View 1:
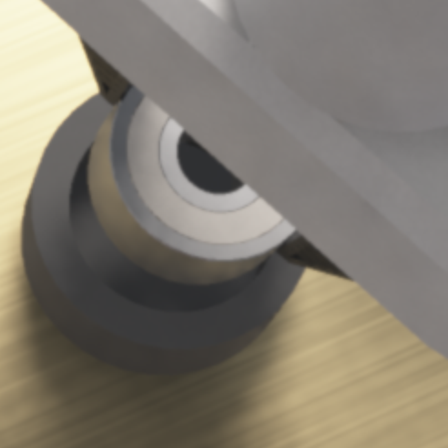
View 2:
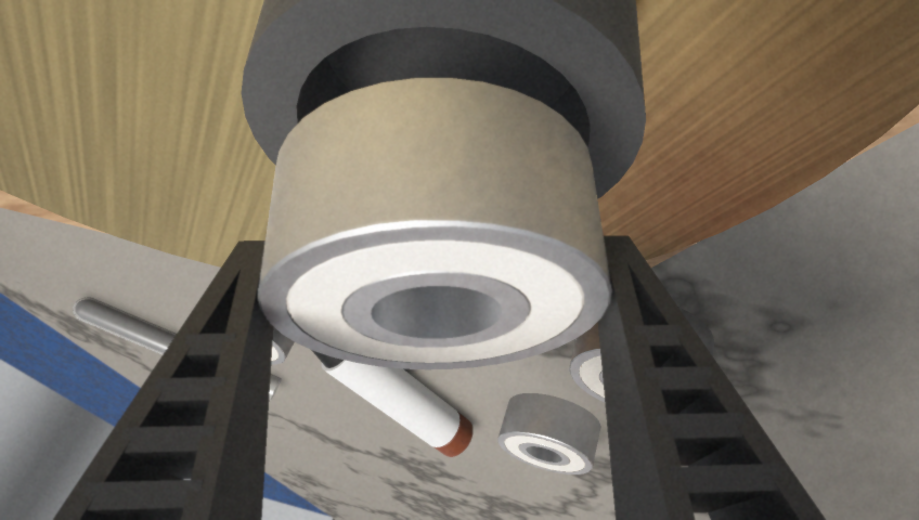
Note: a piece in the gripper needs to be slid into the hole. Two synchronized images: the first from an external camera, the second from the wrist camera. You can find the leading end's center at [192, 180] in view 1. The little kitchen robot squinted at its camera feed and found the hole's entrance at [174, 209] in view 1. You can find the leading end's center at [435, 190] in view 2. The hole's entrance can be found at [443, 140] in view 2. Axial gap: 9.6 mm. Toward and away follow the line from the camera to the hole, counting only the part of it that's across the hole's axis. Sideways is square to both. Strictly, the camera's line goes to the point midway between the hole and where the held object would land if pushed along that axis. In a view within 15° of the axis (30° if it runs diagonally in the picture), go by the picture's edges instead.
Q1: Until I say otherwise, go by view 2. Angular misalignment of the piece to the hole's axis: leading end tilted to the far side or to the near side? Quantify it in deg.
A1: 2 degrees to the far side
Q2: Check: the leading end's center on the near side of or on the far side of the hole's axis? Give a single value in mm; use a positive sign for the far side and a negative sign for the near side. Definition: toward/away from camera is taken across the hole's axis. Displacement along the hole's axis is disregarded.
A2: -2.7
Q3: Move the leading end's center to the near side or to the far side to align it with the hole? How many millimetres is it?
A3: 2.7 mm to the far side
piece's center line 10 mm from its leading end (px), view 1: [207, 164]
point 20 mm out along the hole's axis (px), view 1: [193, 173]
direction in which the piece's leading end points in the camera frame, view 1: [-0.17, 0.23, 0.96]
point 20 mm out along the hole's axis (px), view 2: [429, 278]
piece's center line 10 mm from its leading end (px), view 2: [436, 264]
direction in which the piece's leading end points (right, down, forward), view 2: [-0.03, -0.88, 0.48]
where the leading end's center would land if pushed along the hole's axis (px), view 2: [441, 126]
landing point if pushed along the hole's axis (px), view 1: [183, 198]
